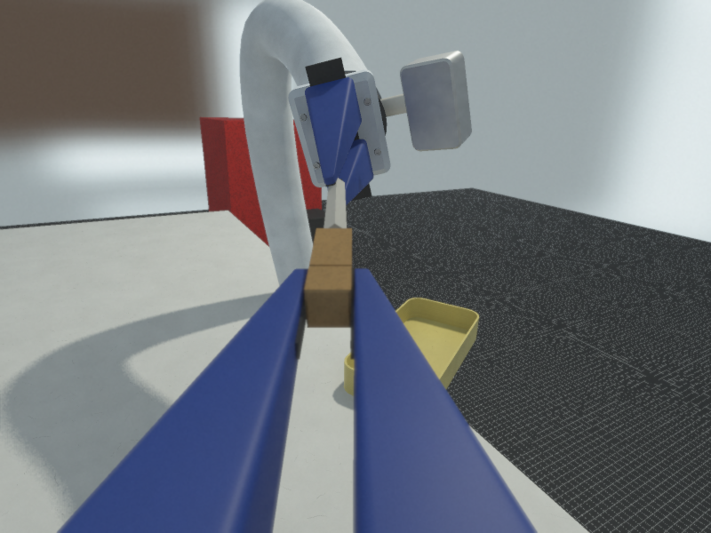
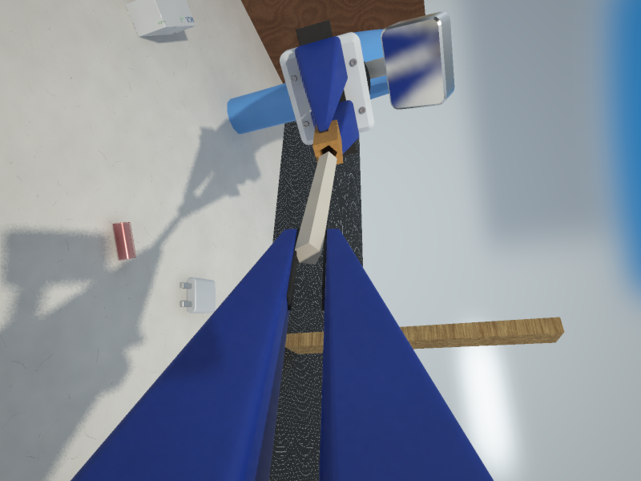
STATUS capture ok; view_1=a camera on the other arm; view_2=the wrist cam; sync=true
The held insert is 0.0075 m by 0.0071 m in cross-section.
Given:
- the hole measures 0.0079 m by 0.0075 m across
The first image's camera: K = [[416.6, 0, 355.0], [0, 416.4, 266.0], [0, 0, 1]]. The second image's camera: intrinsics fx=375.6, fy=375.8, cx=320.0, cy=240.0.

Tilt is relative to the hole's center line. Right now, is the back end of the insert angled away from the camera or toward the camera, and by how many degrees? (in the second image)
Away from the camera, 3.1 degrees
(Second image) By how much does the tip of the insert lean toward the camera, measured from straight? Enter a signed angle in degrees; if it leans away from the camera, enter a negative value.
3.1°
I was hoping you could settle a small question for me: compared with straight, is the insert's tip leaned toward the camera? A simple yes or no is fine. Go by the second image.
Yes
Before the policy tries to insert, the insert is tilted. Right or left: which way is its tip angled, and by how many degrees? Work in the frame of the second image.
Right, 4.1 degrees
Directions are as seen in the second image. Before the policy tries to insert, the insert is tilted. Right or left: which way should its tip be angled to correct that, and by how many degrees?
Left, 4.1 degrees
